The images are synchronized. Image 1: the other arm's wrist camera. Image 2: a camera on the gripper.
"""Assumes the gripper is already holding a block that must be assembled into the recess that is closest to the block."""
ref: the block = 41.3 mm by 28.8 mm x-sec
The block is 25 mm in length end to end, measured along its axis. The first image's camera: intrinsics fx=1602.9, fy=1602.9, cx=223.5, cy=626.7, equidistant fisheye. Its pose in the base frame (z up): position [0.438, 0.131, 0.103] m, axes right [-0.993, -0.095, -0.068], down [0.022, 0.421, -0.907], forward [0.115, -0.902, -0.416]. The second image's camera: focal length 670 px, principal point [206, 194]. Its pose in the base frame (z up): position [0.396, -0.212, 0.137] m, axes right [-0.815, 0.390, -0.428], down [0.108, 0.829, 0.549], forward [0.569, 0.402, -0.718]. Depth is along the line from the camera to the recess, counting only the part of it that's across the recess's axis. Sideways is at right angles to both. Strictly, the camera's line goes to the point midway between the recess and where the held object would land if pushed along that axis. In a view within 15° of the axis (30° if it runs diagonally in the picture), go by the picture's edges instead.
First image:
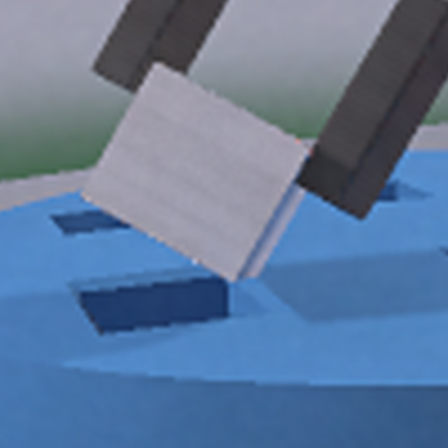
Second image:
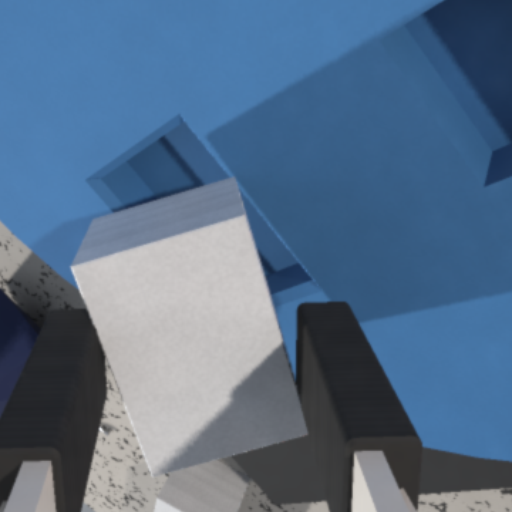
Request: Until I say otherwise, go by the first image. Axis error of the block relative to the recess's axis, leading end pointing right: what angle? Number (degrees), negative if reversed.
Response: -34

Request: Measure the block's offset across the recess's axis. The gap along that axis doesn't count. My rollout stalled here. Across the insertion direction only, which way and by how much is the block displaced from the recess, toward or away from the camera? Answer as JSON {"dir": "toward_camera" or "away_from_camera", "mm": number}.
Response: {"dir": "toward_camera", "mm": 7}

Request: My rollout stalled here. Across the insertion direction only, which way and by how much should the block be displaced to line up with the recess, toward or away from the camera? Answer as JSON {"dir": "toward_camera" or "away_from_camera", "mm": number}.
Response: {"dir": "away_from_camera", "mm": 7}

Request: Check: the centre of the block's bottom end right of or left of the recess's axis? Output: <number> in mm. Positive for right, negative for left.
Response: 1

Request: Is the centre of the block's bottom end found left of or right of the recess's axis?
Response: right

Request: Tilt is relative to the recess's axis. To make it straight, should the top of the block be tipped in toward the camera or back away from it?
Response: It should be tipped 5 degrees in toward the camera.

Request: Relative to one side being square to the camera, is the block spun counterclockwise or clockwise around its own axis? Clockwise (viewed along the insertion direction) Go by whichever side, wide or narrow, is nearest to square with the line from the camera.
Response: clockwise

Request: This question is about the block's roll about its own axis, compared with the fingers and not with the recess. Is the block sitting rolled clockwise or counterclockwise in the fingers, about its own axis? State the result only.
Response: counterclockwise

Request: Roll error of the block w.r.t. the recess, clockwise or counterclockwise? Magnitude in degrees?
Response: clockwise, 22°
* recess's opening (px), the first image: [172, 295]
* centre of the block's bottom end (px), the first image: [174, 239]
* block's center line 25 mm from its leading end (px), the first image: [245, 114]
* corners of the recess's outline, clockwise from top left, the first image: [75, 282], [226, 264], [280, 310], [109, 330]
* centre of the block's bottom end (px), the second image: [195, 291]
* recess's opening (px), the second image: [198, 232]
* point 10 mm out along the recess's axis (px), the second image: [176, 262]
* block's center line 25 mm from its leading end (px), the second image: [195, 353]
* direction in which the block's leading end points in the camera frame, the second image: [-0.02, -0.27, 0.96]
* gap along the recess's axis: 11 mm
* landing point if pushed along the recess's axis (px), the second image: [218, 256]
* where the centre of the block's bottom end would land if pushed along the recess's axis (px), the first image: [179, 302]
